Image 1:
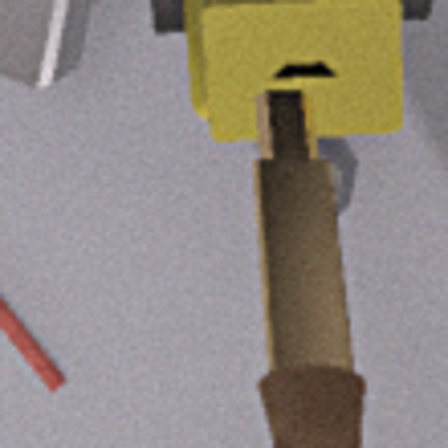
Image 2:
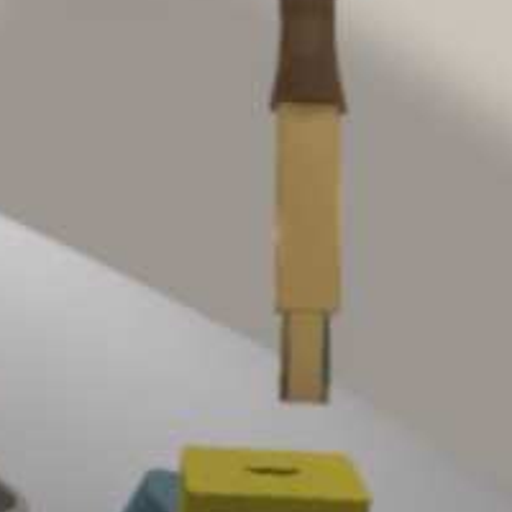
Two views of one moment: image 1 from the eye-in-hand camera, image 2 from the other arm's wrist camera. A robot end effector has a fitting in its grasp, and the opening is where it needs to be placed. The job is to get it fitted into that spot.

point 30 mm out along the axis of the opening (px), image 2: (302, 156)
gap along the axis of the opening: 7.1 mm
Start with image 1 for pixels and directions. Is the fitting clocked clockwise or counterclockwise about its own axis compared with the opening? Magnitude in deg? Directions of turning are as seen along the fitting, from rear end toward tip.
clockwise, 6°
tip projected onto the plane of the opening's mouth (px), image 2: (296, 472)
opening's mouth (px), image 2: (273, 471)
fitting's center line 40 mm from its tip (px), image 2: (307, 29)
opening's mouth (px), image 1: (304, 70)
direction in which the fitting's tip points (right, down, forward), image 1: [-0.02, -0.86, 0.51]
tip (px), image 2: (304, 402)
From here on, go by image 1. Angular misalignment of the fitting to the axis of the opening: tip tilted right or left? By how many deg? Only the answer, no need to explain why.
left, 1°
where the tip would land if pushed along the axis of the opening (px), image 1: (278, 71)
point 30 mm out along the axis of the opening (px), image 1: (337, 174)
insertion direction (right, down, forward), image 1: [0.00, -0.51, 0.86]
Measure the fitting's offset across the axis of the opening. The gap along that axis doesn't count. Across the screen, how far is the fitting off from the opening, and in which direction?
2.3 mm to the left
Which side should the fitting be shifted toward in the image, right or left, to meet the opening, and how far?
Right, 2.3 mm
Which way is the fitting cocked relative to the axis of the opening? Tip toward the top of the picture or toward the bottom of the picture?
up
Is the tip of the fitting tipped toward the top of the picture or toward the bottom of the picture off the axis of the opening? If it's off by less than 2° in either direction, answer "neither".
up
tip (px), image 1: (283, 92)
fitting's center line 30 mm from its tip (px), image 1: (311, 379)
